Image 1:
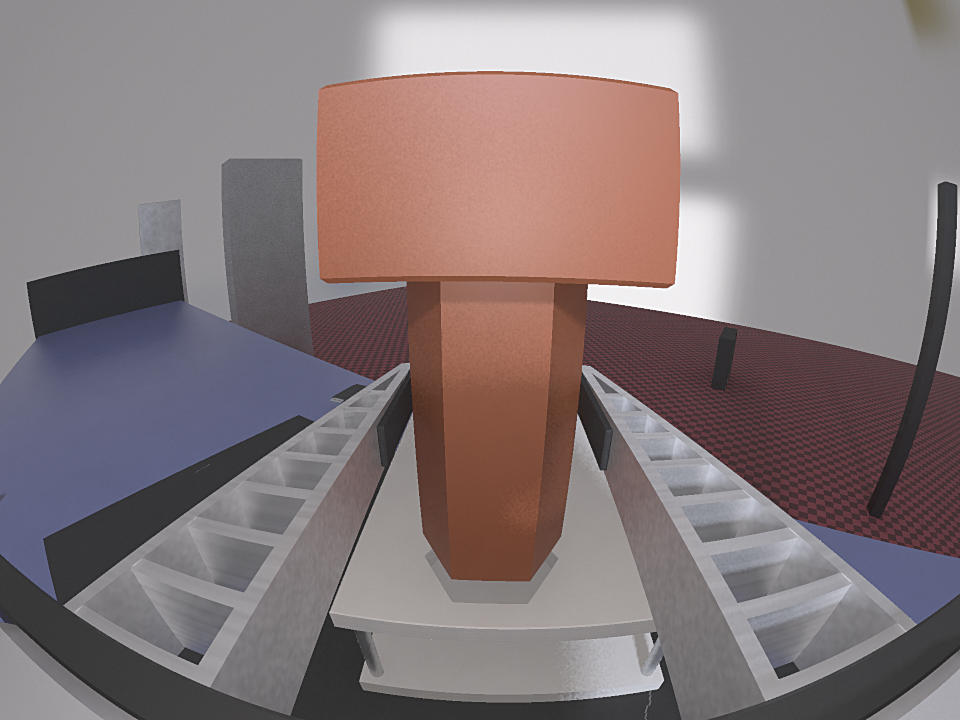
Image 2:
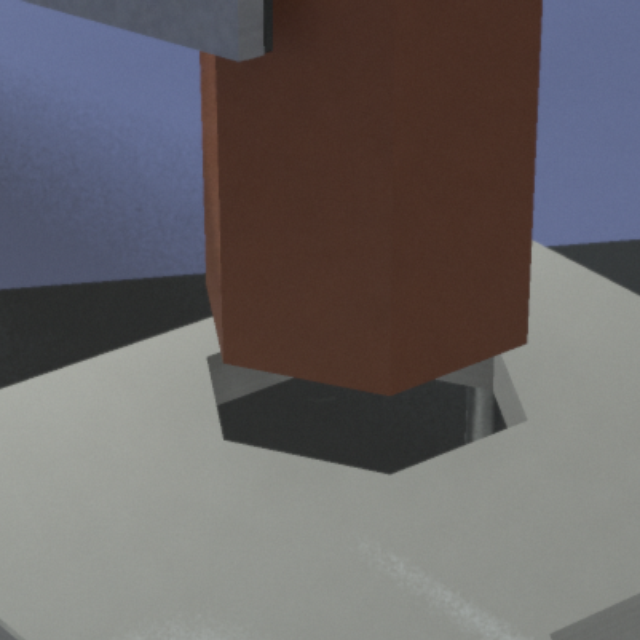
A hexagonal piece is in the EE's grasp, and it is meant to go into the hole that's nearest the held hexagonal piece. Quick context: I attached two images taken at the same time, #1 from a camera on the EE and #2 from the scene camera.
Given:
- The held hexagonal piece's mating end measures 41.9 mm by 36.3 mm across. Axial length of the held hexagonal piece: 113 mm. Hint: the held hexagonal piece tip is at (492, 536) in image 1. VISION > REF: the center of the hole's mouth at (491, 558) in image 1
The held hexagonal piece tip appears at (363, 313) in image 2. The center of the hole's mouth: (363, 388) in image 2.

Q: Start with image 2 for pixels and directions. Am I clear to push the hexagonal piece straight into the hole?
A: Yes. It's lined up and straight, so push it straight in.
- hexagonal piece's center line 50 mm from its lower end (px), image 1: (495, 382)
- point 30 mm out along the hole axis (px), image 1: (493, 483)
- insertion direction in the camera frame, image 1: [0.00, 0.95, 0.31]
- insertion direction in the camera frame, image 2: [0.00, 0.84, 0.54]
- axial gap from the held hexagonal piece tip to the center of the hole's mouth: 10.2 mm
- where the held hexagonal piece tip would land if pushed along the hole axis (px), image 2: (362, 387)
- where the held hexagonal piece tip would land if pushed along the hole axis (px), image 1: (491, 559)
